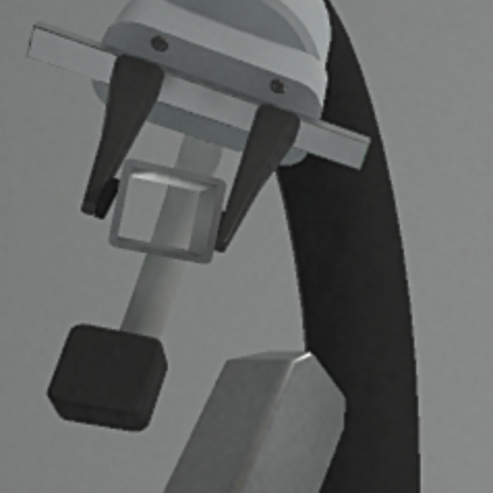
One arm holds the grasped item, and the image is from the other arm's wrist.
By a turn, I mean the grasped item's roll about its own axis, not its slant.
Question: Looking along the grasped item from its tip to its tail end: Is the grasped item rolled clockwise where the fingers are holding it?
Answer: no
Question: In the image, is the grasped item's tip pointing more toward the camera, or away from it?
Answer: toward
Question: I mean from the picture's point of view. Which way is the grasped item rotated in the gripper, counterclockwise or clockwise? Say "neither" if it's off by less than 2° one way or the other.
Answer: counterclockwise
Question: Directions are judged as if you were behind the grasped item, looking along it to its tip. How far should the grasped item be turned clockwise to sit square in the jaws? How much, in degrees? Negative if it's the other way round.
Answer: -6
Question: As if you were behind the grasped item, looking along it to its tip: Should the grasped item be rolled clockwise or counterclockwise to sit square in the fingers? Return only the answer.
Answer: counterclockwise
